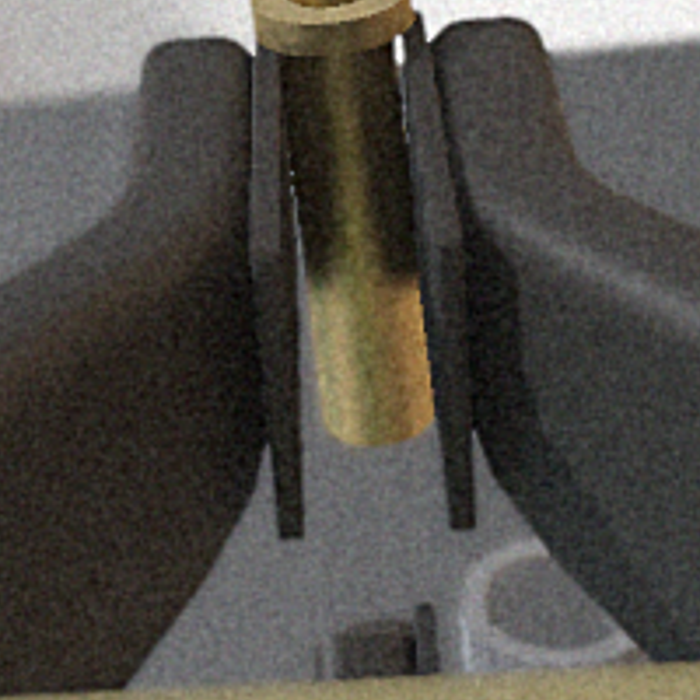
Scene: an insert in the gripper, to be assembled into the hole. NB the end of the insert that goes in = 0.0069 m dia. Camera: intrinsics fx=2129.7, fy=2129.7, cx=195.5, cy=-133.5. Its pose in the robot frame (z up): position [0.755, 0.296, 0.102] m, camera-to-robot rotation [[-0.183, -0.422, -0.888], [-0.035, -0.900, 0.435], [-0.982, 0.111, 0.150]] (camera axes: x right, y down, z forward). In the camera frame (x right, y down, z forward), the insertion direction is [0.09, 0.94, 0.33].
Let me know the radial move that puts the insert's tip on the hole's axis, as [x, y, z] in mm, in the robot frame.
[0.0, -1.0, -10.4]
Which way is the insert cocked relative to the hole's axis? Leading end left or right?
Right
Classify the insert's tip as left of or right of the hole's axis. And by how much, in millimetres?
Left, 10.4 mm
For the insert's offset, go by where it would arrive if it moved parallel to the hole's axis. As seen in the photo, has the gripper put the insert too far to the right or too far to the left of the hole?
It has put it too far to the left.
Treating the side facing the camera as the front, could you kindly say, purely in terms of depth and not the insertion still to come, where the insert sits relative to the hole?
Behind it
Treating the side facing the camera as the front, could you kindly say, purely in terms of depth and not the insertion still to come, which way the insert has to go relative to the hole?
Toward the front
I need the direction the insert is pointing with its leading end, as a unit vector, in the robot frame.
[-0.71, -0.71, 0.03]
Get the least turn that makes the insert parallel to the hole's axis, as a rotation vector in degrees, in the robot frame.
[-1, 1, 0]
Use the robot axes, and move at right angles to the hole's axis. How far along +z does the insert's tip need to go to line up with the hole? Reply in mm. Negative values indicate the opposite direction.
-10.4
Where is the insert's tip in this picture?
(378, 413)
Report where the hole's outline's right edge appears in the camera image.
(630, 598)
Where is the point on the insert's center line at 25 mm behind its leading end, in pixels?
(335, 43)
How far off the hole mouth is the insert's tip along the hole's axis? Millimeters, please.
13.3 mm
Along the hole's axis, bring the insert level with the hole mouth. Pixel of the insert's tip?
(391, 593)
